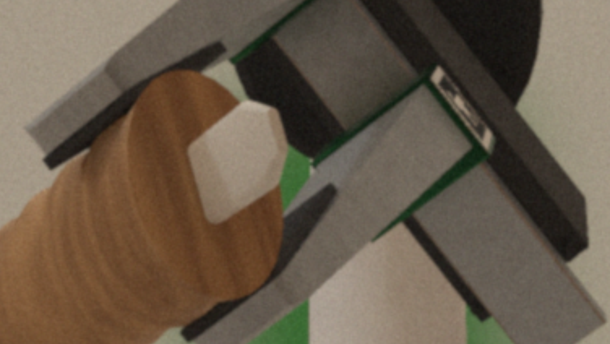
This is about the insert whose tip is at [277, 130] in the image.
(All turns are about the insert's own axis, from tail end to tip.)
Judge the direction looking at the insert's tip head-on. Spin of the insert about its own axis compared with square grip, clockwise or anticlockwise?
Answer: clockwise

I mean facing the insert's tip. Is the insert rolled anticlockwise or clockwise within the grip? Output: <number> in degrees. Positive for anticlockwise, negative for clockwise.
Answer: -25.1

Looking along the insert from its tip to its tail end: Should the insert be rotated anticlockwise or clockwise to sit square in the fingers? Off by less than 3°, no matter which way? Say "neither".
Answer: anticlockwise

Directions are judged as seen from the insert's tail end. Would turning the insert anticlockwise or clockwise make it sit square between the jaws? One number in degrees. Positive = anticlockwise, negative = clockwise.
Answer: -25.1
